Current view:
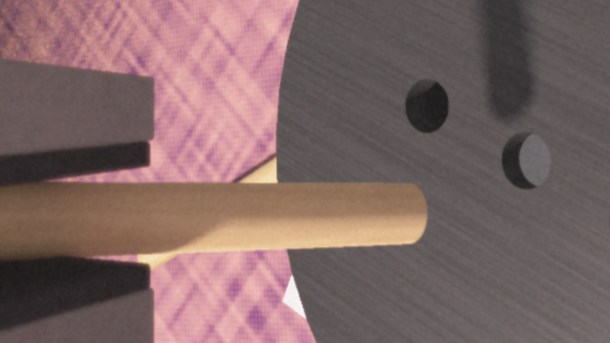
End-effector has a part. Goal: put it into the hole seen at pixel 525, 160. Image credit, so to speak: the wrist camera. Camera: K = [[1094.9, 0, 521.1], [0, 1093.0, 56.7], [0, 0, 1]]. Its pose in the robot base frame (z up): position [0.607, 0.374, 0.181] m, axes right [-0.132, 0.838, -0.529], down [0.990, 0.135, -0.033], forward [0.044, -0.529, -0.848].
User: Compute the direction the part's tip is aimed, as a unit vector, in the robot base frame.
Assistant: [0.01, 0.27, -0.96]

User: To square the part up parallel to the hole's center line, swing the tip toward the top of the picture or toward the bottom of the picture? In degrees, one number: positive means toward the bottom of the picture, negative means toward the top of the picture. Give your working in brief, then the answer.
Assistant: Tip at x=408, y=213
30 mm back along its center line: x=131, y=218
If it were straight, that would be at x=183, y=245
The difference has a component of 32.0 px toward the top of the picture
At about 11.89 px/mm, that's 32.0 / 11.89 = 2.7 mm
Its tail end leans asin(2.7 / 30) = 5° that way, so its tip points toward the bottom of the picture
=> -5

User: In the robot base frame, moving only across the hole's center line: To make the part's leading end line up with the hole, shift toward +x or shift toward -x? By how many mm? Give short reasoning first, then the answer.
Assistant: Move toward the bottom of the picture ≈ -4.2 mm, along [0.96, 0.29, 0.00]
Move further from the camera ≈ -5.4 mm, along [0.29, -0.96, 0.00]
x: -4.2 × 0.96 + -5.4 × 0.29 = -5.6 mm
=> -x, 5.6 mm

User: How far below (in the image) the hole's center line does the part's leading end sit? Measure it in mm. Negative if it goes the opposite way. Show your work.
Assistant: Tip at x=408, y=213, hole at x=525, y=160
Gap along the axis ≈ 15.8 mm
Pushed straight in, it lands at x=491, y=201
Its miss has a component of 36.6 px toward the bottom of the picture
Scale that way ≈ 8.61 px/mm
Offset = 36.6 / 8.61 = 4.3 mm
=> 4.3

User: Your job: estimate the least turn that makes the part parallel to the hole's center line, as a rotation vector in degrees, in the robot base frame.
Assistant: [-16, 1, 0]

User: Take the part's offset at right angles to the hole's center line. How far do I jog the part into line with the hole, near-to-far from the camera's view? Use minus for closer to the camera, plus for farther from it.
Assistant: -5.4 mm

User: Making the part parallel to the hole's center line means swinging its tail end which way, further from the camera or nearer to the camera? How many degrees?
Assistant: Nearer, 15°

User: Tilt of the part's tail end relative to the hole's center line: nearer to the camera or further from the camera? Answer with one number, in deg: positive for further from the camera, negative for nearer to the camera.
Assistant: 15

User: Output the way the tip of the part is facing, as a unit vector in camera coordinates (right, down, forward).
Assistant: [0.73, 0.08, 0.67]

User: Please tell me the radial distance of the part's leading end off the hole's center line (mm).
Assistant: 6.8 mm
